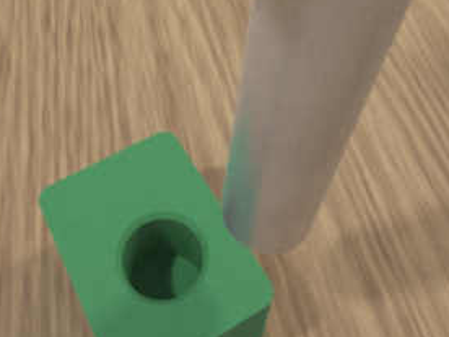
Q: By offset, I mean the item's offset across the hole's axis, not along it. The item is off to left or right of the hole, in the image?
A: Right
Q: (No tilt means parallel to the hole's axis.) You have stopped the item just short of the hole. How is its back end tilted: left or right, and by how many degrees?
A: Right, 3°
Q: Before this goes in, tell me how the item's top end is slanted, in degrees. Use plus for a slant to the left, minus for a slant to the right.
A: -3°
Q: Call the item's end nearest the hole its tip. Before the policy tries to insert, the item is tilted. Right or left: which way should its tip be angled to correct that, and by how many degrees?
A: Right, 3 degrees
